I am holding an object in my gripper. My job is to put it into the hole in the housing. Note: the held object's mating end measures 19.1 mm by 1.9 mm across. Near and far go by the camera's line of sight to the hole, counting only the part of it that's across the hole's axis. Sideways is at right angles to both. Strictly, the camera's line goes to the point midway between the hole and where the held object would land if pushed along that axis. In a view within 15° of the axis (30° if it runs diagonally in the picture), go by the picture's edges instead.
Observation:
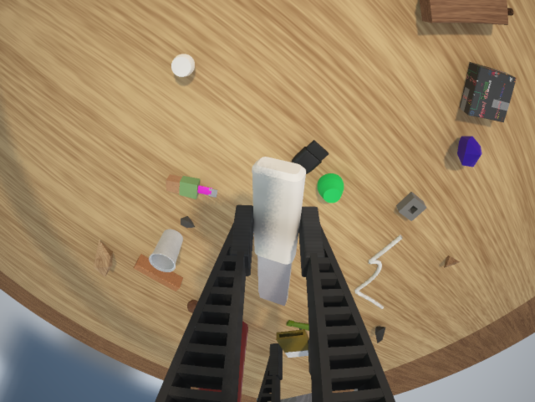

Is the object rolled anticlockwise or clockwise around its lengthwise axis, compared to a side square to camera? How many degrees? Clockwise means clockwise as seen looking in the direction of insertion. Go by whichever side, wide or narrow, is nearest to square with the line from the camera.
Clockwise, 19 degrees
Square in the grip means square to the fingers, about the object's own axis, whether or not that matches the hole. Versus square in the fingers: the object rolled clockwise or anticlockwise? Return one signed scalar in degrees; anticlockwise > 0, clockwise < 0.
-21
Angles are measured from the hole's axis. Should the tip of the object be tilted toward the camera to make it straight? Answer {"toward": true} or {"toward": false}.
{"toward": true}
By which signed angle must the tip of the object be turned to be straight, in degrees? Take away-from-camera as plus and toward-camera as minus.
-8°
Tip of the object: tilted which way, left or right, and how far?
14° to the left
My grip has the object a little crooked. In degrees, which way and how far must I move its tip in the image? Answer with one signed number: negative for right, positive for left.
-14°
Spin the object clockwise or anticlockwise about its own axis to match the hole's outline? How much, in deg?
Anticlockwise, 21 degrees
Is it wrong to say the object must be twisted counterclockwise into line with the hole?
No
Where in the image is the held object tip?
(272, 301)
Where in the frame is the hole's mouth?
(290, 334)
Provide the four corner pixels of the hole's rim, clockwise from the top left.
(278, 334), (302, 331), (302, 334), (278, 337)
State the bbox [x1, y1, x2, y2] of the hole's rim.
[278, 331, 302, 337]
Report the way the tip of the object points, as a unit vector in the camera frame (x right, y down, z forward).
[-0.01, 0.75, 0.66]
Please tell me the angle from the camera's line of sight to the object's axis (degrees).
29 degrees
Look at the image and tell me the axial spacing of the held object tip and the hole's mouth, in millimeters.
56 mm
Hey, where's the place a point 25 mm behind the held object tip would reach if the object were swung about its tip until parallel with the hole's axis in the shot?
(261, 280)
